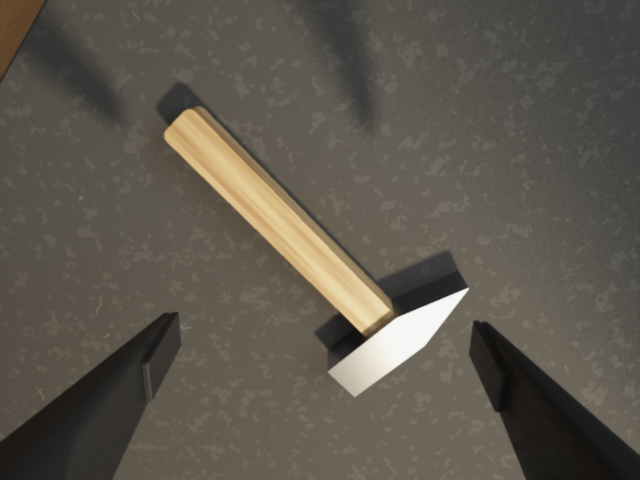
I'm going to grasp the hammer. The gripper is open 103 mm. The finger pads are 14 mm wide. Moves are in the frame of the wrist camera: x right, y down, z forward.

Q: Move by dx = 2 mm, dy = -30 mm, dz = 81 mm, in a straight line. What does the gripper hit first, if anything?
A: Nothing

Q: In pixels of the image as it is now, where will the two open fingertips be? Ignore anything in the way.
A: [227, 243] and [427, 248]

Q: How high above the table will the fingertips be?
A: 11 mm

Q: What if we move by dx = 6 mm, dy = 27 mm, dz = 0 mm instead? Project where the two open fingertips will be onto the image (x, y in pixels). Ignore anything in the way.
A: [198, 404] and [488, 413]

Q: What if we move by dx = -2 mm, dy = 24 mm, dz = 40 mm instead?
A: [200, 367] and [437, 374]

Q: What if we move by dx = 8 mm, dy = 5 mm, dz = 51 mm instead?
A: [227, 319] and [453, 325]
